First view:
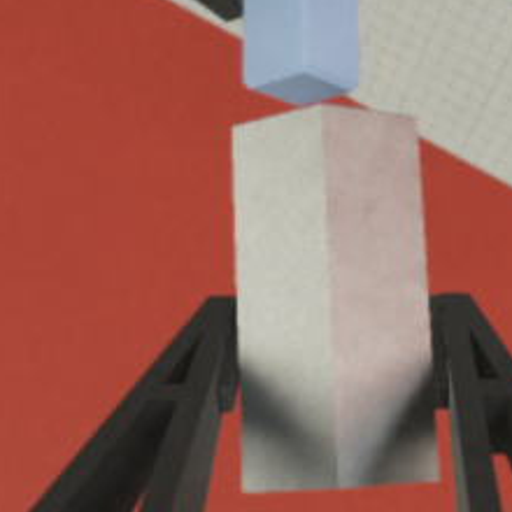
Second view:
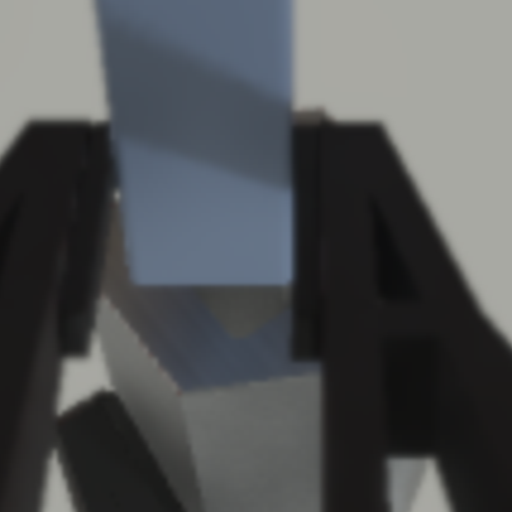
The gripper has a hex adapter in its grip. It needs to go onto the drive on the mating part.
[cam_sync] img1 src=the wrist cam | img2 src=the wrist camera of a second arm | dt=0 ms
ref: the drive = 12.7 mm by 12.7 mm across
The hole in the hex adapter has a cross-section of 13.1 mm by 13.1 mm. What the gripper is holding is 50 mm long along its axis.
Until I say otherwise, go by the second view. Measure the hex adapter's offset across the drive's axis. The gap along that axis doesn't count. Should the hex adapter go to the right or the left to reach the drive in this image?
The left

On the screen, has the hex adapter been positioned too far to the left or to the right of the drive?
It has been positioned too far to the right.

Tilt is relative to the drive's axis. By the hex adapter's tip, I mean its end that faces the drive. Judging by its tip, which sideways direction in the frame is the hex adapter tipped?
Left

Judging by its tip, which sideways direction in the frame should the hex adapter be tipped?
Right

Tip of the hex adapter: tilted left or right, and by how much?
Left by 3°

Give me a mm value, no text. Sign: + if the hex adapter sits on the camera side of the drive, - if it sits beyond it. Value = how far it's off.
-2.0

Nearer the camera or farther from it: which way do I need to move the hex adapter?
Nearer the camera.

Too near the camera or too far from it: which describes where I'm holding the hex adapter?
Too far from it.
